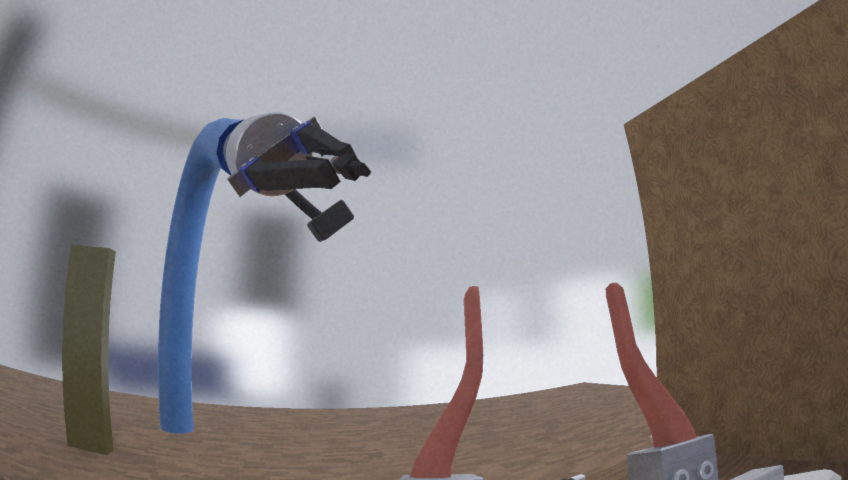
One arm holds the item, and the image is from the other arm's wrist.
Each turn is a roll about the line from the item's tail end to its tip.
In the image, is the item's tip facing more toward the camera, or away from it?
Toward
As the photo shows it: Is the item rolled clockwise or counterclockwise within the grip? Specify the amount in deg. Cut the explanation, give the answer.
10 deg counterclockwise
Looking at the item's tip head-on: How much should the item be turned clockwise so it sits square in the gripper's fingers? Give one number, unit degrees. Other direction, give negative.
10
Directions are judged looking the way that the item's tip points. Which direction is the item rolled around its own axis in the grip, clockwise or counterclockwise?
Clockwise
